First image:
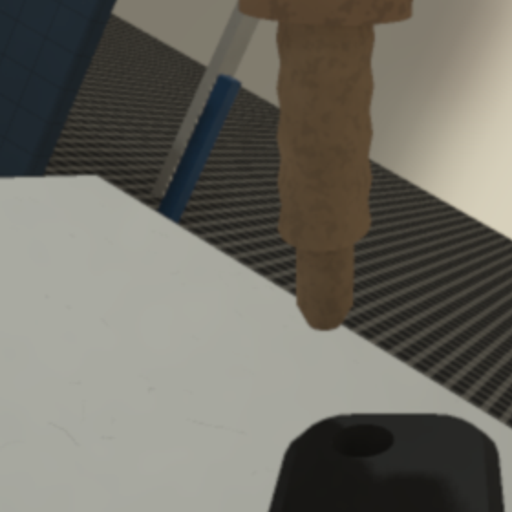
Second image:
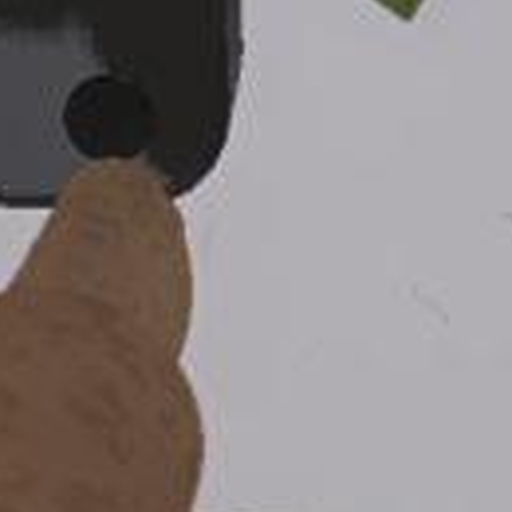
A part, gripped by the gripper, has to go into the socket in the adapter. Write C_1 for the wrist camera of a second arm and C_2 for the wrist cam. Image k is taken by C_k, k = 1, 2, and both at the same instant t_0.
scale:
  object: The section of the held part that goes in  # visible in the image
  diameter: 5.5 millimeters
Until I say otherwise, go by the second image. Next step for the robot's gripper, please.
Swing the part's rear end 2.9° right, pivoting on its tip. Shift the part 4.2 mm left and 1.0 mm toward the camera. Then push it straight in.
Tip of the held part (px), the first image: x=324, y=323
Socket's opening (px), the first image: x=362, y=440
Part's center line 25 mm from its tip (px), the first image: x=326, y=67
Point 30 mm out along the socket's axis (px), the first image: x=353, y=145
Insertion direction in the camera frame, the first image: [0.00, 0.94, 0.34]
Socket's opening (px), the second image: x=109, y=118
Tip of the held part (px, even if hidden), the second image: x=146, y=217
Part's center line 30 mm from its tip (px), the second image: x=48, y=437
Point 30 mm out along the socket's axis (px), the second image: x=38, y=301
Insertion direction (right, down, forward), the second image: [0.11, -0.17, 0.98]
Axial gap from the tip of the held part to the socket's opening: 11.5 mm
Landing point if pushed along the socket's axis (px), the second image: x=165, y=153
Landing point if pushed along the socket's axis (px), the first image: x=329, y=427

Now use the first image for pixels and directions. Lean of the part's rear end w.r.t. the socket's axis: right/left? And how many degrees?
Right, 2.6°

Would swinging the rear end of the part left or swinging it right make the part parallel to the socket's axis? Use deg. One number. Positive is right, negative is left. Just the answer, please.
-2.6
